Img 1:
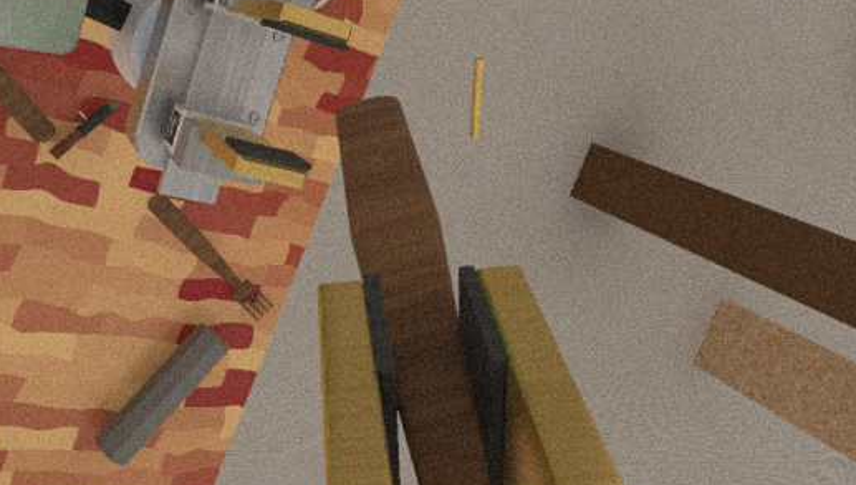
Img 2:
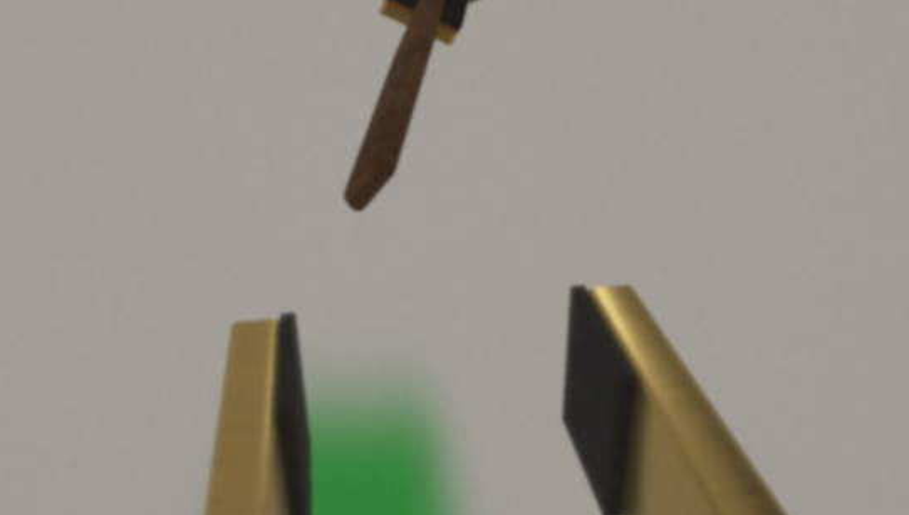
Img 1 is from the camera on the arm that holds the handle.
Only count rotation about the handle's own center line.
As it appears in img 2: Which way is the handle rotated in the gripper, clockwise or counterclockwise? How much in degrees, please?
clockwise, 9 degrees
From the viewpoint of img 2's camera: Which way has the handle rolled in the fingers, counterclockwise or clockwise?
clockwise
